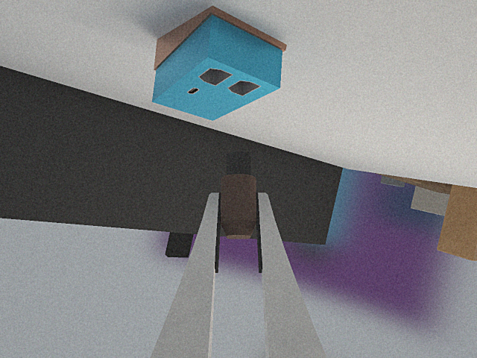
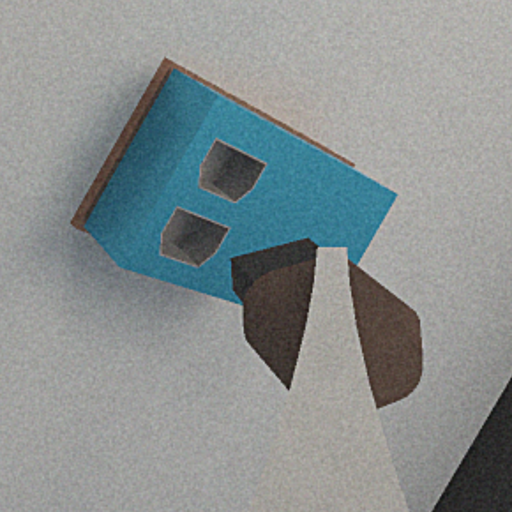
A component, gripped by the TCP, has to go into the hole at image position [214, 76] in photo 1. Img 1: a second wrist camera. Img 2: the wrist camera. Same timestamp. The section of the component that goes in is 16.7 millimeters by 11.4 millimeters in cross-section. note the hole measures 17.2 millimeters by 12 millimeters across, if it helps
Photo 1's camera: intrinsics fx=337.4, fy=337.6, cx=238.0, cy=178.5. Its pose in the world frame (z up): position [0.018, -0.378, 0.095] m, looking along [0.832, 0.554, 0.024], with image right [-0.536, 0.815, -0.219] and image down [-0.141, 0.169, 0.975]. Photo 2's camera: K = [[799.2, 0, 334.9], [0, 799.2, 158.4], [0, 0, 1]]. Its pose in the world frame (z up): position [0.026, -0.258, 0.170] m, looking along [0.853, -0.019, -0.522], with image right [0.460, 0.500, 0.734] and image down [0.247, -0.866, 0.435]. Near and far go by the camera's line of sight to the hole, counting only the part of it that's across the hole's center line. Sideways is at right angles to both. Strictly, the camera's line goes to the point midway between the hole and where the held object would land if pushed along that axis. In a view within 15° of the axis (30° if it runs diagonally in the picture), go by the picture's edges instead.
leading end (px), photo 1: (238, 157)
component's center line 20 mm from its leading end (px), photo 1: (238, 196)
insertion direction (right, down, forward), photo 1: [0.08, -0.98, 0.18]
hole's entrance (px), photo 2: (191, 239)
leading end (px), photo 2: (270, 272)
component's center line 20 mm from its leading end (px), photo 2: (321, 320)
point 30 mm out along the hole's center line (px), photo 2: (254, 297)
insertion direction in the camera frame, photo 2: [-0.60, -0.36, 0.72]
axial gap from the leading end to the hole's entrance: 45.2 mm
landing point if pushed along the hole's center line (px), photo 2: (168, 184)
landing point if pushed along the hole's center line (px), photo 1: (245, 73)

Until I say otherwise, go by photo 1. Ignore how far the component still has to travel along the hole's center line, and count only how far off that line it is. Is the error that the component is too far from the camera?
No

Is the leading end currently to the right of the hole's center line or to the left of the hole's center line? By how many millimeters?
16.3 mm right

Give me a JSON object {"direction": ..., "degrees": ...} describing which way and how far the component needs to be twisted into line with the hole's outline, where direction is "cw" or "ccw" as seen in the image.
{"direction": "cw", "degrees": 35}

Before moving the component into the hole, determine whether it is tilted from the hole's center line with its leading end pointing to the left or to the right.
left

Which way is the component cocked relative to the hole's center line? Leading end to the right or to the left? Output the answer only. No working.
left

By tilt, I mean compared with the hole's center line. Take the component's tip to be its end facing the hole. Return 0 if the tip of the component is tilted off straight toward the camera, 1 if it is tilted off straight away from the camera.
1

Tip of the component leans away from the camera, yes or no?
Yes
